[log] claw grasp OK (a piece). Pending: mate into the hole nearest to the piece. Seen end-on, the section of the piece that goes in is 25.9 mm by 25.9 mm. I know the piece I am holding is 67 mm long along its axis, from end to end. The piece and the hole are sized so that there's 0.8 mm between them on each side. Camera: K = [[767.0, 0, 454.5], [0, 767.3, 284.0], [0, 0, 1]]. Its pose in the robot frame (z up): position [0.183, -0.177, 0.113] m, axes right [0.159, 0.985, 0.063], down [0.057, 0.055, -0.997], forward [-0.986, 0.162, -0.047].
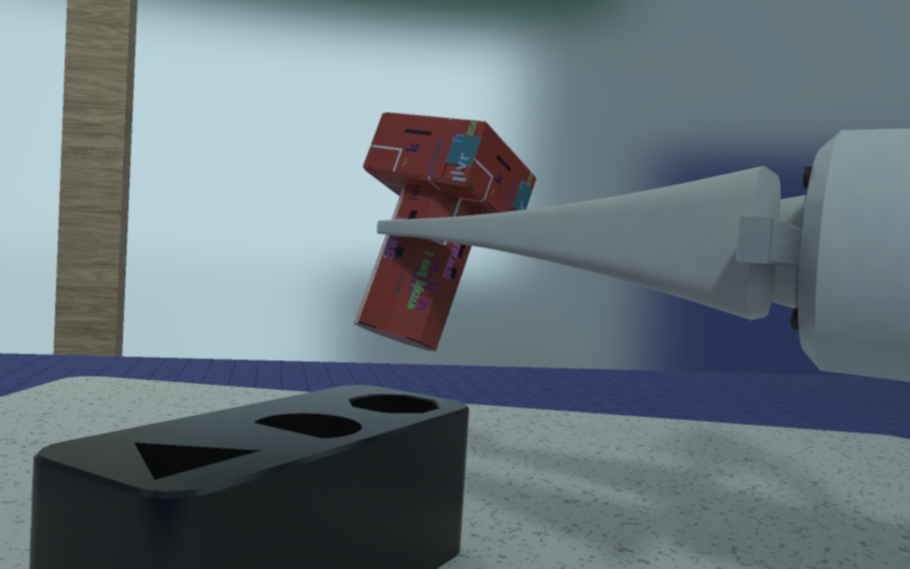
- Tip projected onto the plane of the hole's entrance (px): (390, 405)
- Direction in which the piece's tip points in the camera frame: [-0.32, 0.93, -0.16]

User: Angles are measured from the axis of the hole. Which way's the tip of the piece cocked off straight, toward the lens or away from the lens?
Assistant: Toward

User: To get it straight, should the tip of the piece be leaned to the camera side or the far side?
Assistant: Lean it 11° to the far side.

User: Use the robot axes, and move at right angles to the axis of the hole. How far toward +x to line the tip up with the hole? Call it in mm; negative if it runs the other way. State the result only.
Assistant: -3.1
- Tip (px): (394, 337)

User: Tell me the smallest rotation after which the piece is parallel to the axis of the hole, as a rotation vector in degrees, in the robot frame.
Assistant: [17, 9, 0]
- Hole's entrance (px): (394, 403)

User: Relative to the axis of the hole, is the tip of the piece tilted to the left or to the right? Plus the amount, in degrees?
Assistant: 16° left

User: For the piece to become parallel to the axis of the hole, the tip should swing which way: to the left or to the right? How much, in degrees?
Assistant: 16° right
